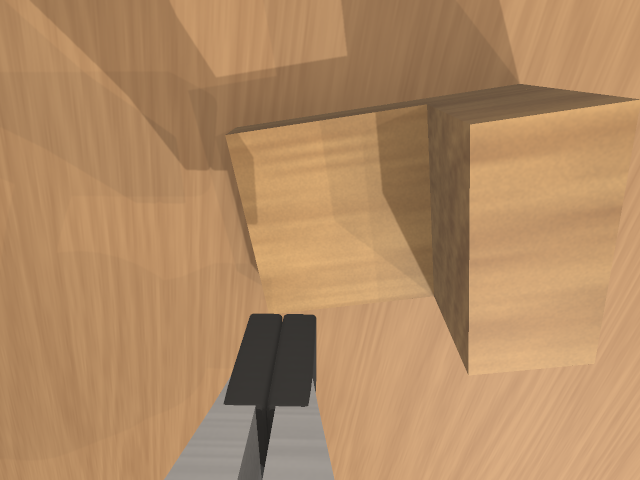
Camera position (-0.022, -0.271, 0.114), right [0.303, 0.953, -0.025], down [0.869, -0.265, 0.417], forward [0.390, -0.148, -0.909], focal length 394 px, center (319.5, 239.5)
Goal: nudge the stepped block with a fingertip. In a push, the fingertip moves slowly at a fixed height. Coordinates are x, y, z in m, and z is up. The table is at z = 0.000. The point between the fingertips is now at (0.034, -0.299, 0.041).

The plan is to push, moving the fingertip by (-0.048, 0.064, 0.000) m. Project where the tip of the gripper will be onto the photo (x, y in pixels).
(555, 34)

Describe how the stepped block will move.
It slides, and turns clockwise by about 25° (seen from above).
